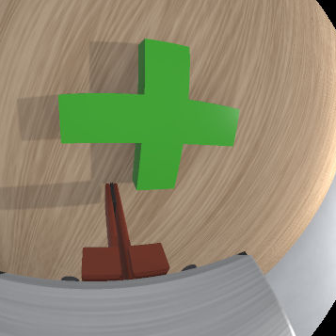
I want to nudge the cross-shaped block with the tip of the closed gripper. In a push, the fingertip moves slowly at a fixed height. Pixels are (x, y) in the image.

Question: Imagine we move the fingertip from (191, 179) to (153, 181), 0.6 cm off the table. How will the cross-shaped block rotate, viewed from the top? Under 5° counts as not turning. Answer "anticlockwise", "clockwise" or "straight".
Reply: clockwise
